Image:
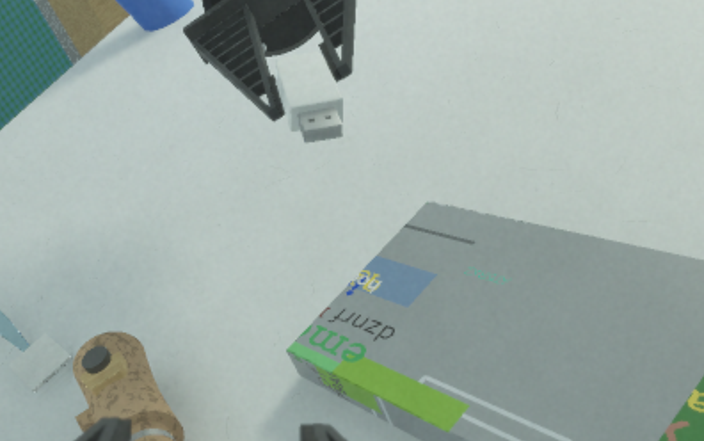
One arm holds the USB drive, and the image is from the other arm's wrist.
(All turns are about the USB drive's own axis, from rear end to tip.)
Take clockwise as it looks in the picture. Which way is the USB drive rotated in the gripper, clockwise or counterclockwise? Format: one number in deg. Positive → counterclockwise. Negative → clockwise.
-24.7
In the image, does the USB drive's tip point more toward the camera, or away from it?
Toward
